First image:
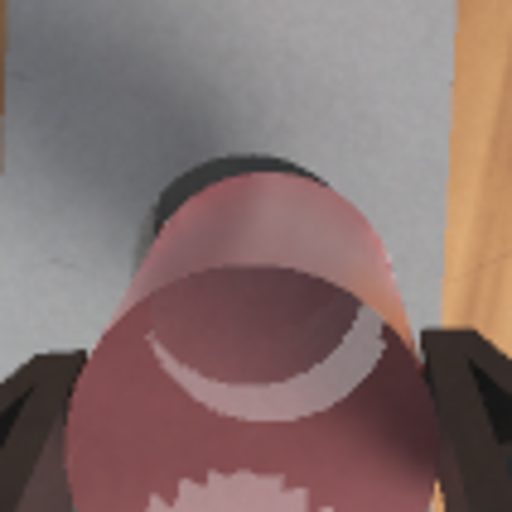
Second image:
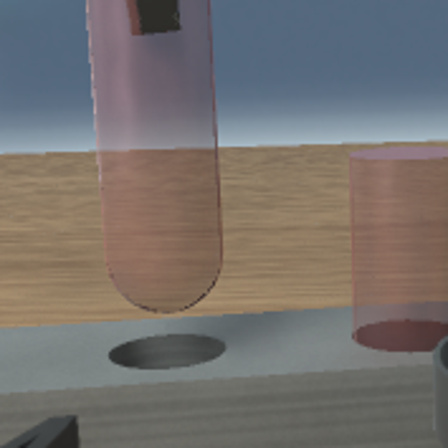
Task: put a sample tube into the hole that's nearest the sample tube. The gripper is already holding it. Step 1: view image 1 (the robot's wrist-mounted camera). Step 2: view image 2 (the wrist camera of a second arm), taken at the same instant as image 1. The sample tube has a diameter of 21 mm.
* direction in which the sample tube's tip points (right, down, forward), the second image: [0.03, 0.98, 0.20]

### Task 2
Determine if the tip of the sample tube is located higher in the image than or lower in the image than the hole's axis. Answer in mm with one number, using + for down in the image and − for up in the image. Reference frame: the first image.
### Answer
-0.5
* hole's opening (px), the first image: (249, 270)
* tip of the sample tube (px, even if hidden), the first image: (270, 278)
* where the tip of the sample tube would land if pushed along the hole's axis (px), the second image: (171, 354)

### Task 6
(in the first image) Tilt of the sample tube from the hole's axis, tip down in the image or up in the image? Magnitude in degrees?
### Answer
0°
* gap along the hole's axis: 8.2 mm
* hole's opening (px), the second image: (167, 350)
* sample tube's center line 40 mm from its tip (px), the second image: (154, 86)
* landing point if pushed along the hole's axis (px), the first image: (271, 264)
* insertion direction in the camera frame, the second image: [0.03, 0.98, 0.20]
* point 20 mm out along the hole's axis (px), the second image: (161, 244)
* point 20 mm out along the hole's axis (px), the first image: (242, 306)

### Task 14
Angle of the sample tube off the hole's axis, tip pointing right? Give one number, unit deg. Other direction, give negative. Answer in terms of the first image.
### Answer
0
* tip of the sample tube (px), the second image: (168, 310)
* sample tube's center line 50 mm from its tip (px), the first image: (256, 401)

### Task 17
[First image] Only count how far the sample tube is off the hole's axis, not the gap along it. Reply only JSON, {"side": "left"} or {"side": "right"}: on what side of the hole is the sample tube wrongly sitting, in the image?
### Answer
{"side": "right"}
